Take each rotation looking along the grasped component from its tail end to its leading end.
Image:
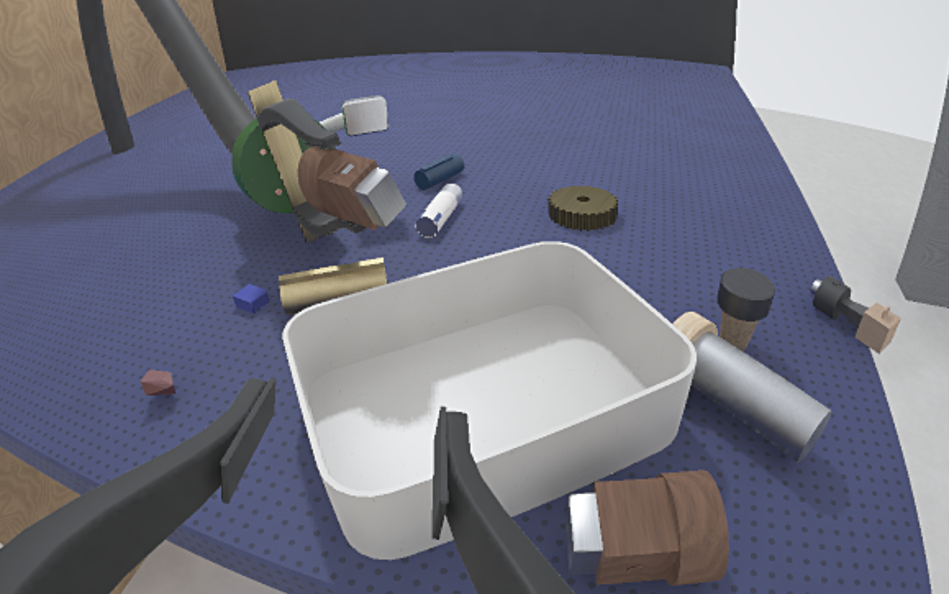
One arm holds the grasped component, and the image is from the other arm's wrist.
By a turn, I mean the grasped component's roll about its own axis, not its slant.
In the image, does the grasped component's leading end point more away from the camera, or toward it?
Toward
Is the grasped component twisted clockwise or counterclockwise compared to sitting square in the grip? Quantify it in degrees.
18° clockwise
